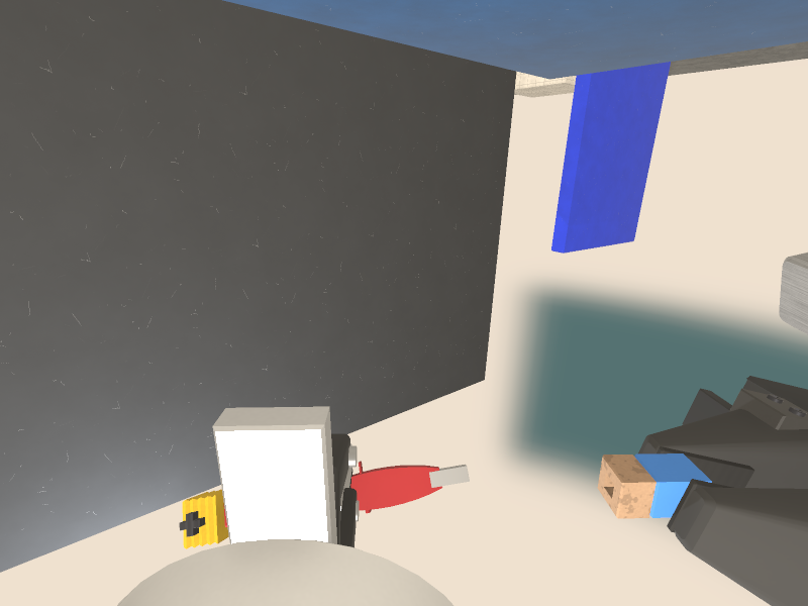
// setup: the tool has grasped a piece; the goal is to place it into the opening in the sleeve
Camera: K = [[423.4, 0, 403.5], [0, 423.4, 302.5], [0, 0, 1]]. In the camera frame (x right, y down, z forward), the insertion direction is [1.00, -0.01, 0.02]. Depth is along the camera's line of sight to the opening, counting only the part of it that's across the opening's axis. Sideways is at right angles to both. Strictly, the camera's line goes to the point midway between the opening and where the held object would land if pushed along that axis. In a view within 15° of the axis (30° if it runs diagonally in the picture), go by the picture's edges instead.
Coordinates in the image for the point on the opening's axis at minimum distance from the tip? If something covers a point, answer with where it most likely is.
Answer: (471, 488)
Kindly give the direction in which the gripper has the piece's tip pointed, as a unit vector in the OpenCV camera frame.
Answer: [0.98, -0.17, -0.01]
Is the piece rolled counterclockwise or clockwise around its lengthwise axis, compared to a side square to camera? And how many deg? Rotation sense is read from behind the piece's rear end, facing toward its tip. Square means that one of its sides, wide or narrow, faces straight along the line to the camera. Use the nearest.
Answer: Hard to tell from this view: somewhere between 34° clockwise and 4° clockwise. A closer look or another angle would help.
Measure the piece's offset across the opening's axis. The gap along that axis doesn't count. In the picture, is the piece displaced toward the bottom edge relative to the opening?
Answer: No
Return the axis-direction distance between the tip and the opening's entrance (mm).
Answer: 37.5 mm
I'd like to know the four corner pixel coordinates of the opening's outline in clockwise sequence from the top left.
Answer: (606, 472), (614, 484), (611, 499), (603, 486)
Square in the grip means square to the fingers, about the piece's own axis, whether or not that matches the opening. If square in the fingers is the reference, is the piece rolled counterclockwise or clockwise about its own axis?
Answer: Counterclockwise
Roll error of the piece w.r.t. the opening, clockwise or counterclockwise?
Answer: Counterclockwise
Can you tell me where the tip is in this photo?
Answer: (467, 472)
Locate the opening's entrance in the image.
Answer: (608, 485)
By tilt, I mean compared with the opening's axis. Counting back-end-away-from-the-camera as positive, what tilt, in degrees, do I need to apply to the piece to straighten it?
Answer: -6 degrees
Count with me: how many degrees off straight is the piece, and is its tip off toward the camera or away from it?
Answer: 6 degrees, toward the camera.
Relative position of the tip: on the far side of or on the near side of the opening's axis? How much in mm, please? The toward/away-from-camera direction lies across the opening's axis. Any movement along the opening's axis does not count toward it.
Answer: Far side, 4.6 mm
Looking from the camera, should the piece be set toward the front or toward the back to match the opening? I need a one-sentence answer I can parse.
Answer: It should be set toward the front.
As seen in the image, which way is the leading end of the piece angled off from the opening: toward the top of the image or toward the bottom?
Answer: top
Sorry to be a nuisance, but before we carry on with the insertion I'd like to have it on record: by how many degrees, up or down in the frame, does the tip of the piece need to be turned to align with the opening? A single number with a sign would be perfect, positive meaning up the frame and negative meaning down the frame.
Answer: -8°
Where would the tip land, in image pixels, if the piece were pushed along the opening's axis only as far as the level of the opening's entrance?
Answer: (598, 470)
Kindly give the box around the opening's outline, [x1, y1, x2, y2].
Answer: [603, 472, 614, 499]
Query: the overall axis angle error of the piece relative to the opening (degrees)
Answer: 10°
